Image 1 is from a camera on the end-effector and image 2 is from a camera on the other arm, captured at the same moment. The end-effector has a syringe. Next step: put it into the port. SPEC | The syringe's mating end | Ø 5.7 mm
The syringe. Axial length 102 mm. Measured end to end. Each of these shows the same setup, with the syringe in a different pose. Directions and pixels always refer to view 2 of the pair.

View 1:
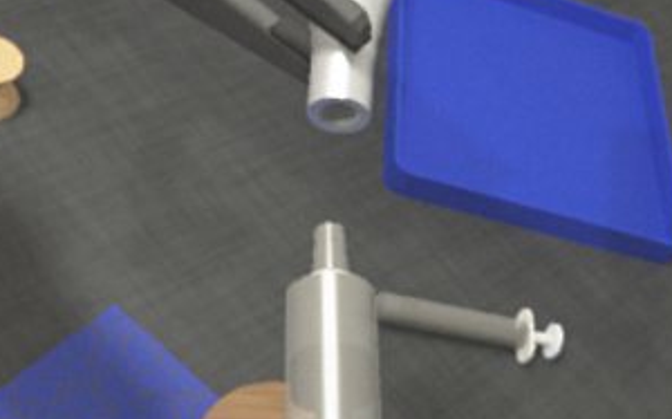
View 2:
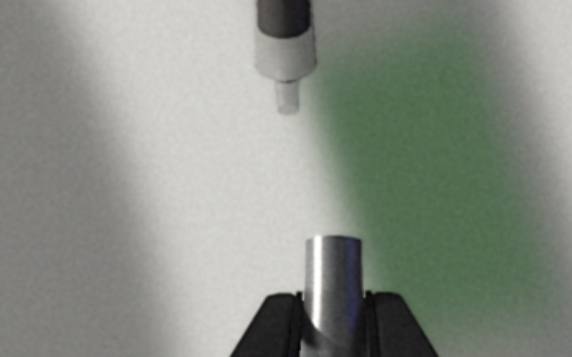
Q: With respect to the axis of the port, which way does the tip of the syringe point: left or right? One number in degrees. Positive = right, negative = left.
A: +4

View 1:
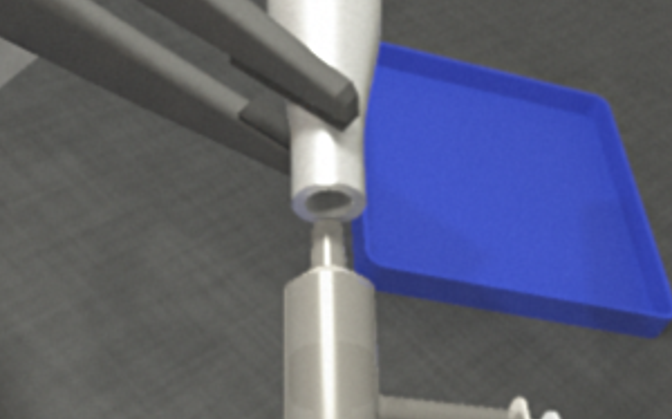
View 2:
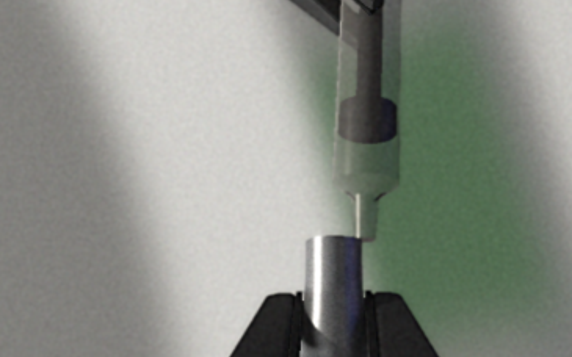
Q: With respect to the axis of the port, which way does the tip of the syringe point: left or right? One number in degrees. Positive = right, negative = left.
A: -3

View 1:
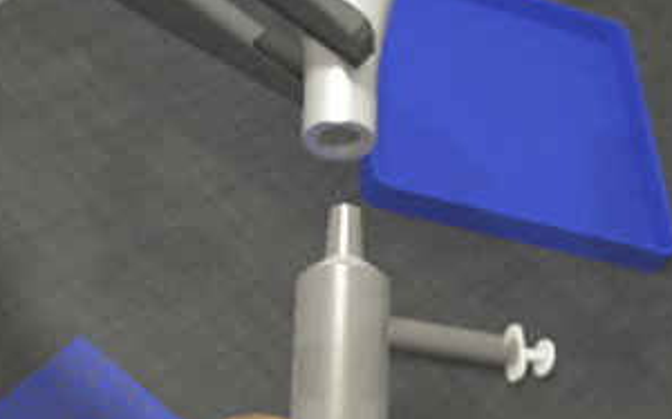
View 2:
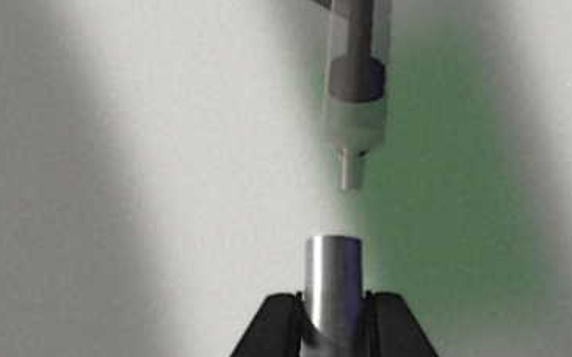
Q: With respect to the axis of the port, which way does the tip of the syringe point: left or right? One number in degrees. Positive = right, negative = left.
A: -4
